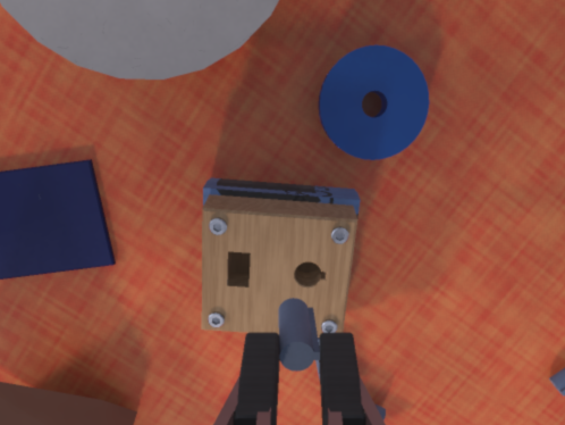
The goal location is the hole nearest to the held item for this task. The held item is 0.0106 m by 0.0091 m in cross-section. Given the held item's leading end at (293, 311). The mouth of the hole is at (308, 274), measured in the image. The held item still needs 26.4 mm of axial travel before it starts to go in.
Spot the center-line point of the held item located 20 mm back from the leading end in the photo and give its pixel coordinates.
(296, 347)
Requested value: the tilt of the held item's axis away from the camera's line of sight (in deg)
29°
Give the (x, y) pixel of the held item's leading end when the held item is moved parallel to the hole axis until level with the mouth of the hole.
(293, 275)
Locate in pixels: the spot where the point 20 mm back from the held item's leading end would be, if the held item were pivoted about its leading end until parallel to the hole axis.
(293, 346)
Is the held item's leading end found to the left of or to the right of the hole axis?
Left
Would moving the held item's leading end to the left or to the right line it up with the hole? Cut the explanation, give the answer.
Right
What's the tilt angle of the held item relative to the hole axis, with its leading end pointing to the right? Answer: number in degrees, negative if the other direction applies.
-3
